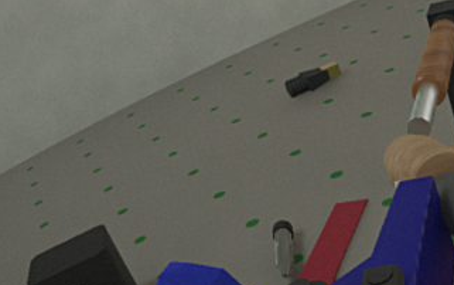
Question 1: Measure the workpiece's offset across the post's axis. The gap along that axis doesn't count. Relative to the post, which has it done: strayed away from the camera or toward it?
away

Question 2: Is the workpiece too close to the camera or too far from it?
Too far

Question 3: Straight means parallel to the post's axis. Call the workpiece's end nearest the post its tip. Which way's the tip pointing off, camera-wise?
Away from the camera.

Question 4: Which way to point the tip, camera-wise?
Toward the camera.

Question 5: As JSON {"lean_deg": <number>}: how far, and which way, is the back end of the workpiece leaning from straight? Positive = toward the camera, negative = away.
{"lean_deg": 21}

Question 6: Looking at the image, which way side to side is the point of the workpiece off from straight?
Left

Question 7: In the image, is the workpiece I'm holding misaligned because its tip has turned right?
No

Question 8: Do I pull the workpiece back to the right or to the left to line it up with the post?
right

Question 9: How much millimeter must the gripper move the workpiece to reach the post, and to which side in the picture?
1.1 mm to the right

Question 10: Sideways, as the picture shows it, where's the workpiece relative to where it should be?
Too far left
